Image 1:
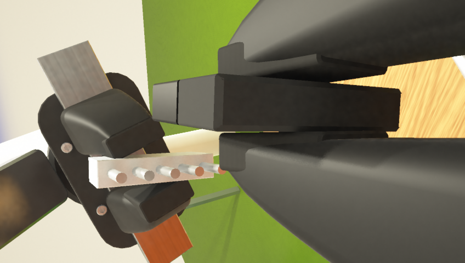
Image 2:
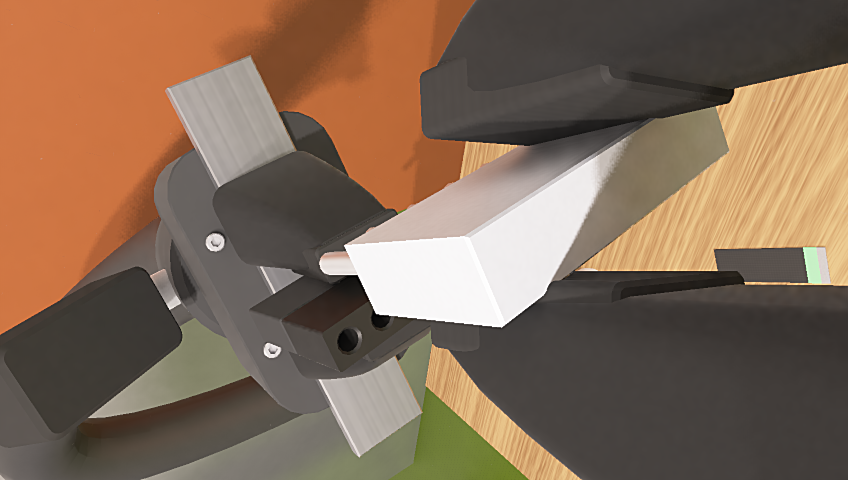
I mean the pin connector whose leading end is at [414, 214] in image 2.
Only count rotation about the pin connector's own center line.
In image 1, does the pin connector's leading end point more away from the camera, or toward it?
Toward
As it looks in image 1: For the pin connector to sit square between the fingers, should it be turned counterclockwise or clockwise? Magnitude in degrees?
Counterclockwise, 25 degrees
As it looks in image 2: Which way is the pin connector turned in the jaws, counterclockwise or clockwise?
Counterclockwise
